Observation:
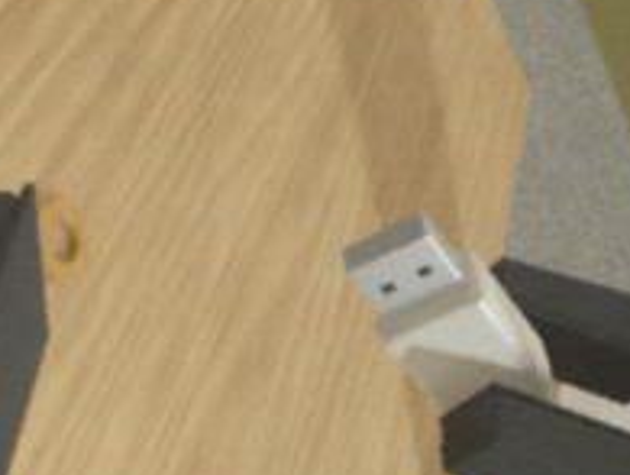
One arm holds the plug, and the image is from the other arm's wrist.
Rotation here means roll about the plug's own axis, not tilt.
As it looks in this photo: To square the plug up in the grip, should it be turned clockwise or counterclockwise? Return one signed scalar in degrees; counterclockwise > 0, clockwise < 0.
-17
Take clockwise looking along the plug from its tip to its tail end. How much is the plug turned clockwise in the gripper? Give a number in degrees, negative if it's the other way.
-17
